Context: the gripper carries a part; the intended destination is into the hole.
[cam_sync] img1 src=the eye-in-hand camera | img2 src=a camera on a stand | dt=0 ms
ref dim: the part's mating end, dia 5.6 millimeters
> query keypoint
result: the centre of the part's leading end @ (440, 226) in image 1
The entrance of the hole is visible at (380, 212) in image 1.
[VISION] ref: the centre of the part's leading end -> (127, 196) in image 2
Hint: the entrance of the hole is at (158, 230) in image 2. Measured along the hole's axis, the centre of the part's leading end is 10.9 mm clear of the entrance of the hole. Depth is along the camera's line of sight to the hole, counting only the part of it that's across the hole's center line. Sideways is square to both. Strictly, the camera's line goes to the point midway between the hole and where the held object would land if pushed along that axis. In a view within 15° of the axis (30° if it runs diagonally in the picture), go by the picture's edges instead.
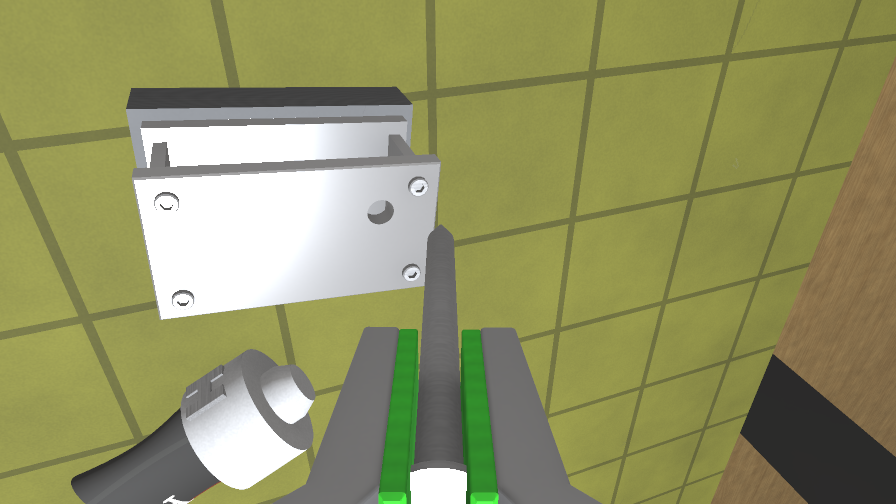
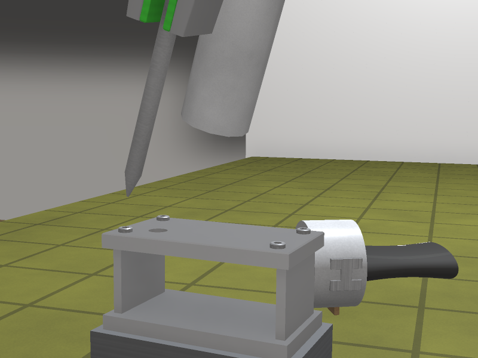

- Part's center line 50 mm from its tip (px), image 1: (439, 351)
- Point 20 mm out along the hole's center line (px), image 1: (405, 257)
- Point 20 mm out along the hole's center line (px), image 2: (157, 170)
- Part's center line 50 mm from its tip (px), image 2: (162, 52)
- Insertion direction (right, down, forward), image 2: [-0.01, 0.99, 0.12]
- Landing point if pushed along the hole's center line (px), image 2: (128, 228)
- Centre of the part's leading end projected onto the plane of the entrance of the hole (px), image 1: (425, 204)
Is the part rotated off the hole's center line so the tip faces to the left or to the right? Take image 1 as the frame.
Right
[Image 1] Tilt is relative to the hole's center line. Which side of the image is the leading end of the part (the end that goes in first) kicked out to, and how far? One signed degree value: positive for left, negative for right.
-13°
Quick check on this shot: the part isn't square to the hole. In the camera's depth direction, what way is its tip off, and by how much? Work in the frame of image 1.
Away from the camera, 17°
